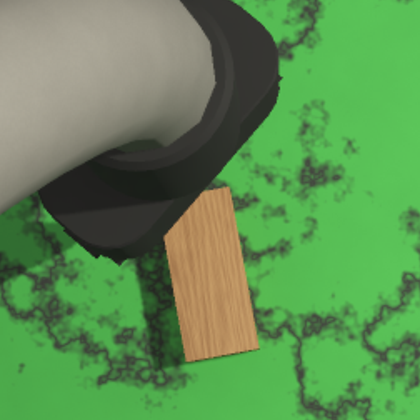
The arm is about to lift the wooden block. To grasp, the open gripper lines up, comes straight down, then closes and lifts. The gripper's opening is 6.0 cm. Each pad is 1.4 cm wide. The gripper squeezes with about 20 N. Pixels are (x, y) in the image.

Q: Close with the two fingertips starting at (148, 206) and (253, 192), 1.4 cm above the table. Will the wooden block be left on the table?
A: No
